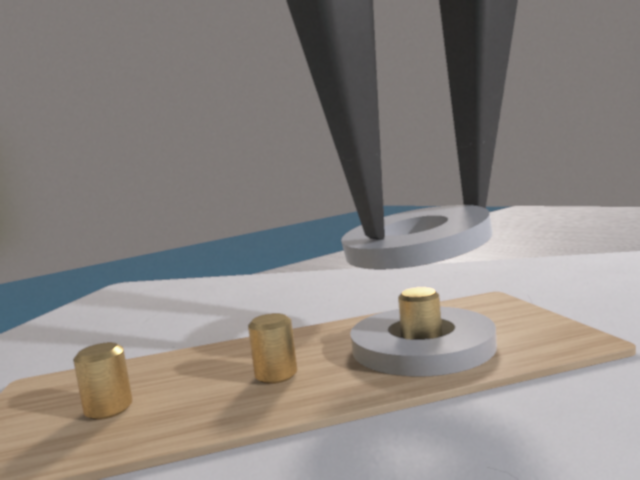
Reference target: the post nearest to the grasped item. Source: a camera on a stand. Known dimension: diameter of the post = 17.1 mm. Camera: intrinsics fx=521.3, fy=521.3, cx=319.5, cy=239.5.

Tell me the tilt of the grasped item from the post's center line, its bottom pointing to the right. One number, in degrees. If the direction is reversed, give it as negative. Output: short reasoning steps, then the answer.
Bottom at (417,244)
10 mm back along its center line: (412,221)
If it were straight, that would be at (415,220)
The difference has a component of 2.7 px to the left
At about 2.51 px/mm, that's 2.7 / 2.51 = 1.1 mm
Its top leans asin(1.1 / 10) = 6° that way, so its bottom points to the right
Answer: 6
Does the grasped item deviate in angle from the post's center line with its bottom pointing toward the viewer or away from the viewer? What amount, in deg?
away, 5 deg
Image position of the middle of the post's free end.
(418,291)
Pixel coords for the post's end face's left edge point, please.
(401,292)
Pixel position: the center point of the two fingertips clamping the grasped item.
(427,228)
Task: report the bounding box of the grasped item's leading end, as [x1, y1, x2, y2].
[345, 223, 492, 270]
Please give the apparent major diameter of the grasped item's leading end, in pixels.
149 px
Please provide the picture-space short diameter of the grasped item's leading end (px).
39 px
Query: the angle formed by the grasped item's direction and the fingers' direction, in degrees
8 deg
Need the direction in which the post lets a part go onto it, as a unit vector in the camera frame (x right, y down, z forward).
[0.11, 0.98, 0.16]
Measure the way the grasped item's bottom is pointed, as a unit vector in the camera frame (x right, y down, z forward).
[0.22, 0.95, 0.22]
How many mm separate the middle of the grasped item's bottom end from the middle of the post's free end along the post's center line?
20.1 mm
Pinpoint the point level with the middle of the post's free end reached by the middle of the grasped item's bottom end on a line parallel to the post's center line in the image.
(420,291)
